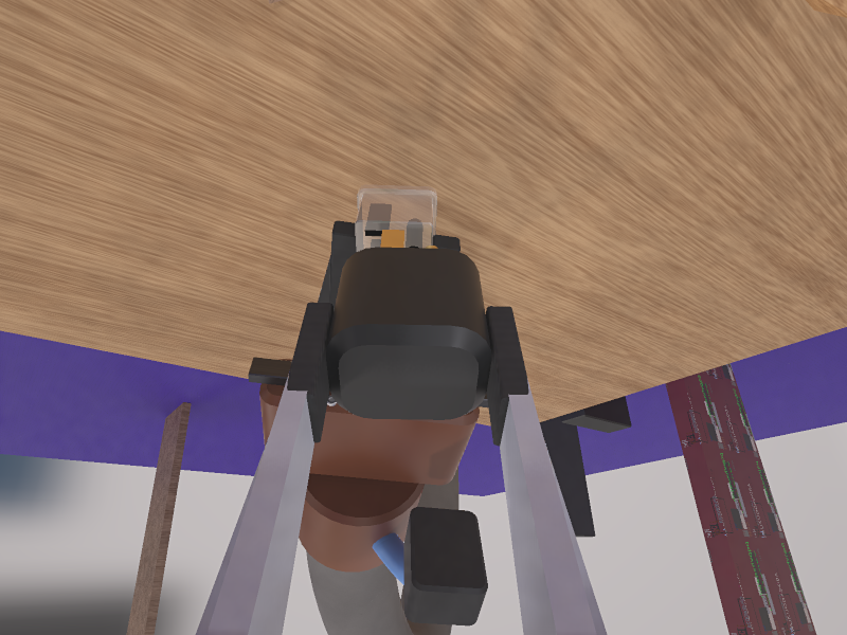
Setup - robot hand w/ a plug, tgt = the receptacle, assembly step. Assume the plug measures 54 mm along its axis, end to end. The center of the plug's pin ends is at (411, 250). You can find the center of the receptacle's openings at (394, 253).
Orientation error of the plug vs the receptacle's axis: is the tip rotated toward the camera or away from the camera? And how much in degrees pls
toward, 3 degrees

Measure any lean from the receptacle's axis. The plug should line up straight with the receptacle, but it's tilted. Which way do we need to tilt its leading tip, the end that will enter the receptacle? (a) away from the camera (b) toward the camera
a

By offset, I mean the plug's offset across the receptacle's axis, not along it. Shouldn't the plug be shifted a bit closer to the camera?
No

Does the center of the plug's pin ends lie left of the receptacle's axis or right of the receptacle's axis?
right

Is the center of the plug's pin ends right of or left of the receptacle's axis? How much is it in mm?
right, 5.0 mm

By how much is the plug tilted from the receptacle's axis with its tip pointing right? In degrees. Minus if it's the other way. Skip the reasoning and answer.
-1

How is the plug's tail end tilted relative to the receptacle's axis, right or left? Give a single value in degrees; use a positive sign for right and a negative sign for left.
1
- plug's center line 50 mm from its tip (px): (408, 371)
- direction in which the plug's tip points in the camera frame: [0.00, -0.64, 0.77]
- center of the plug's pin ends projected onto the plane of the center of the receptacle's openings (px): (411, 246)
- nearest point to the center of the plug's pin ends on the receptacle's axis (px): (393, 258)
